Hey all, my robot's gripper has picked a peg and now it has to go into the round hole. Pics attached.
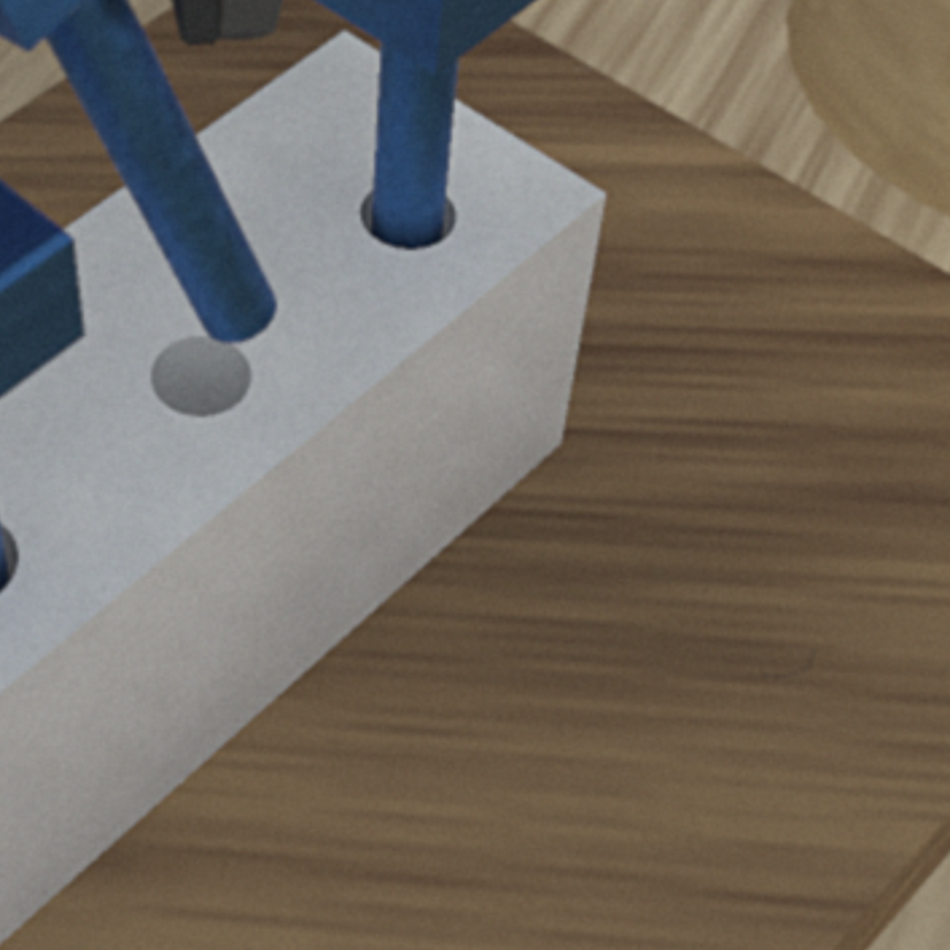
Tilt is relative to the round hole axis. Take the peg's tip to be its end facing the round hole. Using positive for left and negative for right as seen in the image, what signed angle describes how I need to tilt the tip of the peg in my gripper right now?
17°
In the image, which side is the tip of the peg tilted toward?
Right
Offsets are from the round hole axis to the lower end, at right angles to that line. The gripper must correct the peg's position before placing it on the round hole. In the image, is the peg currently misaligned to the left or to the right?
To the right
